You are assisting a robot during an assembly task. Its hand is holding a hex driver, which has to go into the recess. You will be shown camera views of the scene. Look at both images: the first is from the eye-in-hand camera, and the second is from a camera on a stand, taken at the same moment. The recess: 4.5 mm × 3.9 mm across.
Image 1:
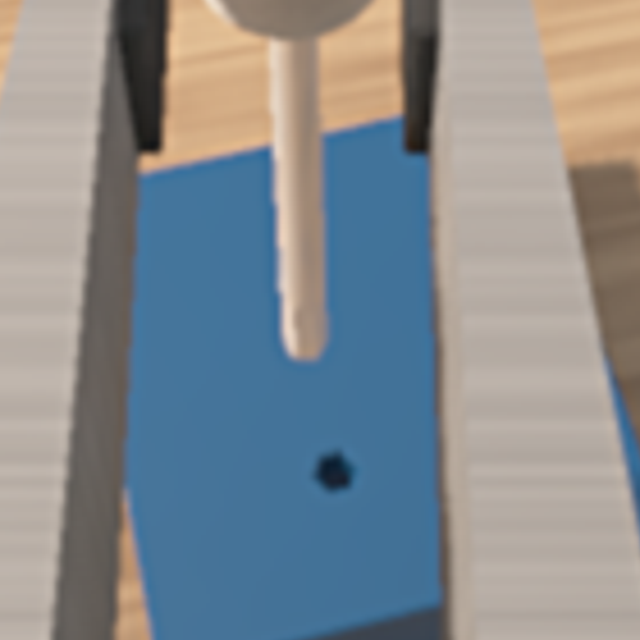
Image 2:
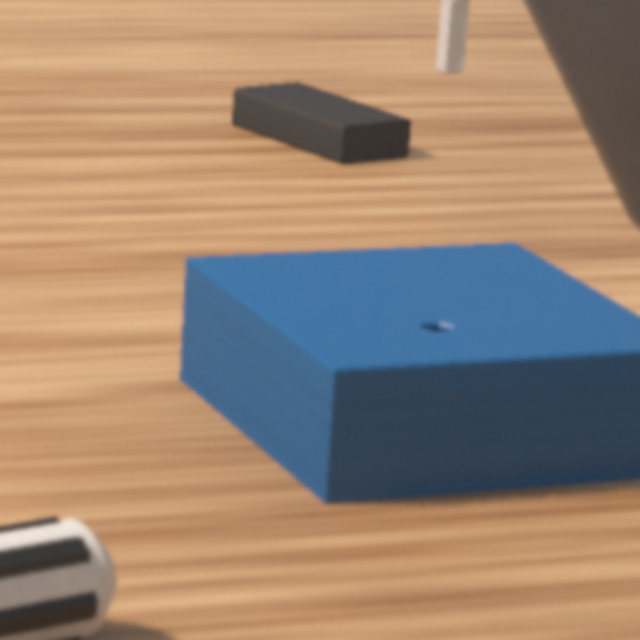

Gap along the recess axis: 38.1 mm
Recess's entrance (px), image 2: (437, 326)
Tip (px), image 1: (305, 343)
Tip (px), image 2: (449, 71)
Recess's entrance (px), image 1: (336, 470)
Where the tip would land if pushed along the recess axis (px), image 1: (317, 510)

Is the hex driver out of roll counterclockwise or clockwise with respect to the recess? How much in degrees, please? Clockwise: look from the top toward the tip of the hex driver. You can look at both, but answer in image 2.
Can't tell exactly from this view: probably between 39.0° clockwise and 9.0° clockwise. I'd look again from closer, or from another side.
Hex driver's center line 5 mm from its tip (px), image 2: (452, 35)
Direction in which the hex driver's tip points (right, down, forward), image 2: [-0.07, 0.95, 0.30]

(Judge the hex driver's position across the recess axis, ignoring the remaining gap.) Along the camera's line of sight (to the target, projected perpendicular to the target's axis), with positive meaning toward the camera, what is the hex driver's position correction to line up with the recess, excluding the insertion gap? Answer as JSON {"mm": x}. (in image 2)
{"mm": -4.7}

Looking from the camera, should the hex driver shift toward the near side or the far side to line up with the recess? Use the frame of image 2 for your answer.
Far side
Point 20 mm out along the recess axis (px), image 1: (332, 387)
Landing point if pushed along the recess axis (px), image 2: (429, 335)
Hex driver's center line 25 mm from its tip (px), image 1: (300, 201)
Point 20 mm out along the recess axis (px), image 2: (448, 191)

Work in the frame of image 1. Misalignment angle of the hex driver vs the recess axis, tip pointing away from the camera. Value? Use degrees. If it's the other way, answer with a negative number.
-1.2

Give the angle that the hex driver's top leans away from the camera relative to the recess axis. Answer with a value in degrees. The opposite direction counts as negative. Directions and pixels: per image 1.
1.2
